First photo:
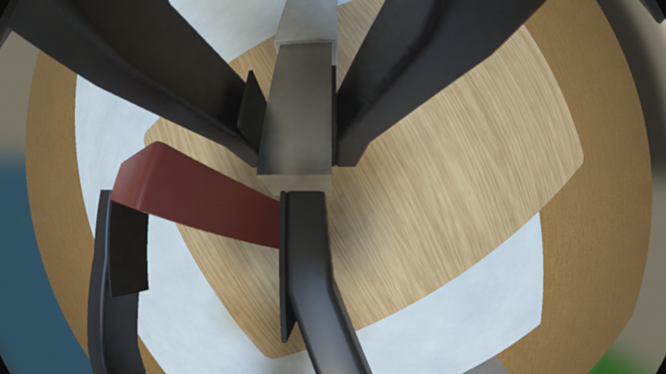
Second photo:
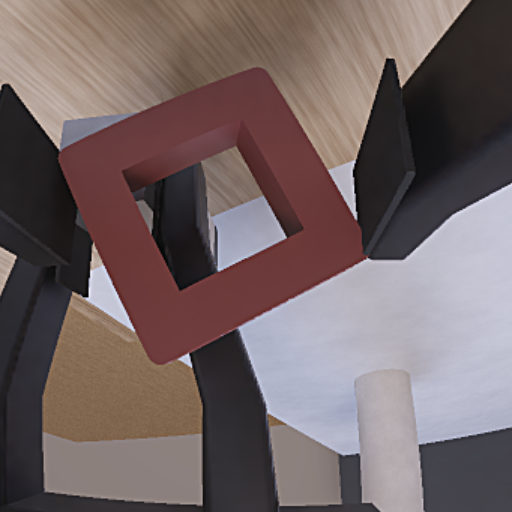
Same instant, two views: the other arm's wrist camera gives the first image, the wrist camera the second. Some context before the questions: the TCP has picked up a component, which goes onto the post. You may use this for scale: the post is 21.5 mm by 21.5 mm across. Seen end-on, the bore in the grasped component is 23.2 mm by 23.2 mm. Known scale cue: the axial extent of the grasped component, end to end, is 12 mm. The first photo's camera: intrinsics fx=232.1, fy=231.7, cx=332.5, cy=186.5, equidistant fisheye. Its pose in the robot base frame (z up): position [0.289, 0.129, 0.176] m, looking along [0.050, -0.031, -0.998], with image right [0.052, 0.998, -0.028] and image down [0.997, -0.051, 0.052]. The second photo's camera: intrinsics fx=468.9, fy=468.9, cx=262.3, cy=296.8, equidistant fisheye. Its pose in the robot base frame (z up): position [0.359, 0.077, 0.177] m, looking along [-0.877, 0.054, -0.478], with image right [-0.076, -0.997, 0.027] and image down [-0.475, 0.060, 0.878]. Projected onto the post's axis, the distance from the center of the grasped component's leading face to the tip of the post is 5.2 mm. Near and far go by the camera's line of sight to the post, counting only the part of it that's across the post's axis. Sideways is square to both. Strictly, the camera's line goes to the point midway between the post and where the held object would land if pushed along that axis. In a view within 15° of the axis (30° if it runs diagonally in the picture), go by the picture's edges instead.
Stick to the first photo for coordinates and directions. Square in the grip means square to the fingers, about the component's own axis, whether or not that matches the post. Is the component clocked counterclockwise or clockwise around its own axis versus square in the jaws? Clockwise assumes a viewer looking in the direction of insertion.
counterclockwise

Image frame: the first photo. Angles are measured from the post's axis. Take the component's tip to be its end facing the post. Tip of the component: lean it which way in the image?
Left

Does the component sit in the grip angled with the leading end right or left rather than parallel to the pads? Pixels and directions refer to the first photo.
right

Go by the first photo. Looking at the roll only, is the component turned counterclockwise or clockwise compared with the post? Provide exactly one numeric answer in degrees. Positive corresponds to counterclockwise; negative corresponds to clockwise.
+28

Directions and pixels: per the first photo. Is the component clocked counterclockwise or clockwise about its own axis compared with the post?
counterclockwise

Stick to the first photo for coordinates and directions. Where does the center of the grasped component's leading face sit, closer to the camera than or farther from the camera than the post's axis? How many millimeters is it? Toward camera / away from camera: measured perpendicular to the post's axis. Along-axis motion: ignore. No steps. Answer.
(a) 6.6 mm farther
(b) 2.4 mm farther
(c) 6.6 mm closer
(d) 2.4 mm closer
c

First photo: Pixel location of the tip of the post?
(298, 186)

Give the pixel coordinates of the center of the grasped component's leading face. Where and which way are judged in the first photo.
(198, 185)

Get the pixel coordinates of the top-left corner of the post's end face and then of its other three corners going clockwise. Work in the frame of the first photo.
(256, 175), (331, 174), (331, 195), (273, 195)

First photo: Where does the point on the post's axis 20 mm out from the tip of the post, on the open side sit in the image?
(296, 249)

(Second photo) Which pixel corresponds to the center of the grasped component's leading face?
(209, 218)

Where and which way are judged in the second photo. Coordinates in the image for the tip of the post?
(100, 157)

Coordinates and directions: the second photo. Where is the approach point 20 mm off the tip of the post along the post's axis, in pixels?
(65, 114)

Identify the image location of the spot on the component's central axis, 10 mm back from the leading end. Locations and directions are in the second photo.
(211, 201)

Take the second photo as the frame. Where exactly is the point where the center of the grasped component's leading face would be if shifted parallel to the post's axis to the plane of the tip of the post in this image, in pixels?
(213, 226)

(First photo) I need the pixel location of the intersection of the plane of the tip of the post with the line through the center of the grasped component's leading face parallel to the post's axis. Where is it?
(202, 168)
